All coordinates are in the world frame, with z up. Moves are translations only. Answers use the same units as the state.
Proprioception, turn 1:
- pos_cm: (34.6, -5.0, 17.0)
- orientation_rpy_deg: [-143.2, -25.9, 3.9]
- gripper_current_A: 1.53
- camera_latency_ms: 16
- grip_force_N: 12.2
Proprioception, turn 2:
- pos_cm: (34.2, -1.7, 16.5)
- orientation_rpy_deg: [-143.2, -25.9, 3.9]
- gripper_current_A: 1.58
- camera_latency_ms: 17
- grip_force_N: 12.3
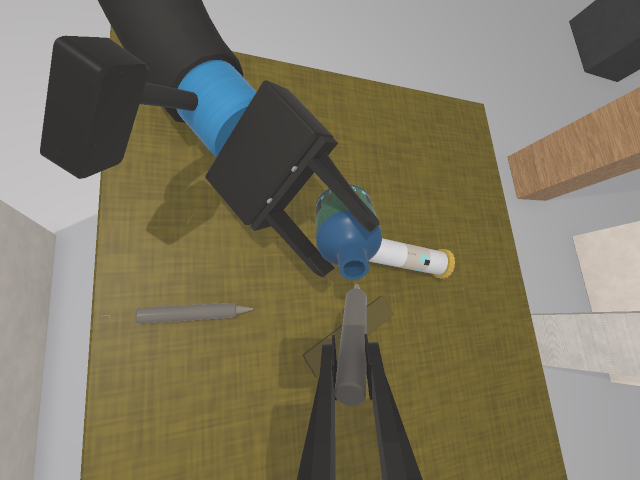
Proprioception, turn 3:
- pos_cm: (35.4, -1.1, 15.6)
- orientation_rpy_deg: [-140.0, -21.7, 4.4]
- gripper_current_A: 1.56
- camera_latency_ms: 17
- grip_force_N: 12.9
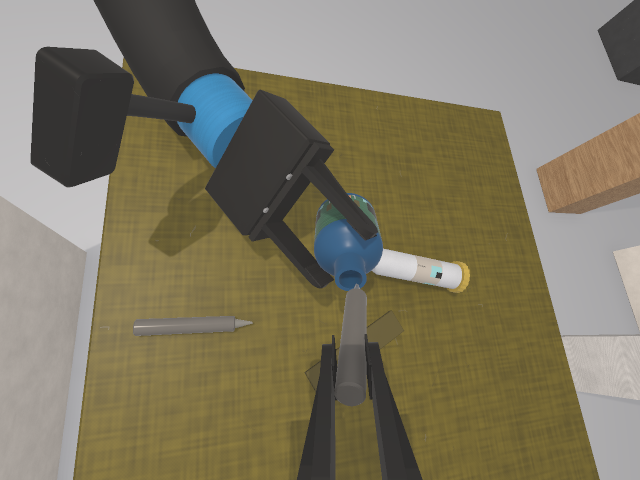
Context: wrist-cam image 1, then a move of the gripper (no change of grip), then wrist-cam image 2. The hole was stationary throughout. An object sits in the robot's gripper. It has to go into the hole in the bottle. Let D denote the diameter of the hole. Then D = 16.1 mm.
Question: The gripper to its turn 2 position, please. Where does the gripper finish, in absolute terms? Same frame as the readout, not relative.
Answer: (34.2, -1.7, 16.5)
